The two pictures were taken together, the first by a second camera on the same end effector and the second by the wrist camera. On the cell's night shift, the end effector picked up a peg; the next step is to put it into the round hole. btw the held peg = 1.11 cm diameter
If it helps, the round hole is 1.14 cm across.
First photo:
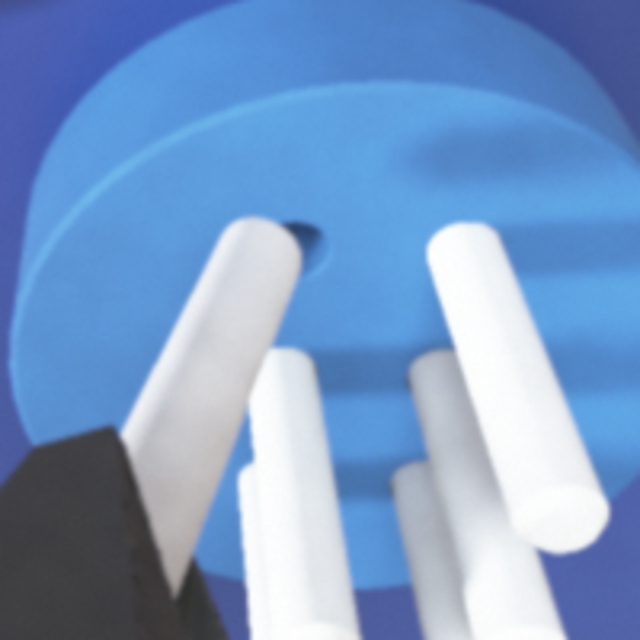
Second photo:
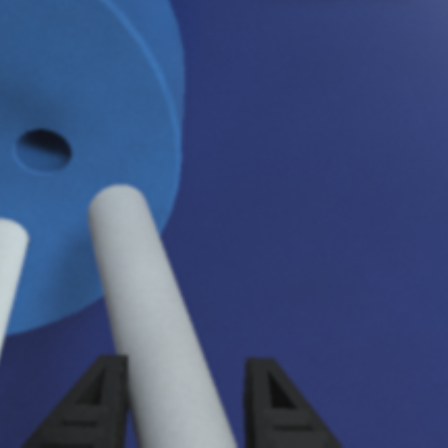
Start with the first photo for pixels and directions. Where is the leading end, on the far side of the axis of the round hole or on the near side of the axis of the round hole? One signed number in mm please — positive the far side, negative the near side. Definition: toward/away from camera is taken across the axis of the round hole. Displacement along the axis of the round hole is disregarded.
-16

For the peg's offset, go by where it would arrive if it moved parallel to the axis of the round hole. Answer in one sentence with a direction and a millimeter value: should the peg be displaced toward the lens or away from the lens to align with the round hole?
It should be displaced 16 mm away from the lens.

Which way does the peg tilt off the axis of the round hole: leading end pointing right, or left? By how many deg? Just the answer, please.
Right, 18.6°

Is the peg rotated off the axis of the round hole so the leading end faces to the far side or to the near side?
Far side

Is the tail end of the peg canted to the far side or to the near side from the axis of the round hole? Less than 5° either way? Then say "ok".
Near side
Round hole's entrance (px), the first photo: [292, 251]
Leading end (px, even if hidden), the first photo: [263, 248]
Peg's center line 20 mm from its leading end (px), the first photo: [221, 342]
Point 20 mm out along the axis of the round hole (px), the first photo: [309, 353]
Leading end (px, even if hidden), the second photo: [116, 209]
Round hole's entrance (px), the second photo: [42, 152]
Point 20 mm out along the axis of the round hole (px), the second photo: [23, 225]
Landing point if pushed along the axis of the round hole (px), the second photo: [124, 152]
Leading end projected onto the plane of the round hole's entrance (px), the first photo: [253, 173]

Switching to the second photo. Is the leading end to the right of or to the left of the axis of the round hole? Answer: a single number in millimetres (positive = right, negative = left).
+16

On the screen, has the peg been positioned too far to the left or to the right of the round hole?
It has been positioned too far to the right.
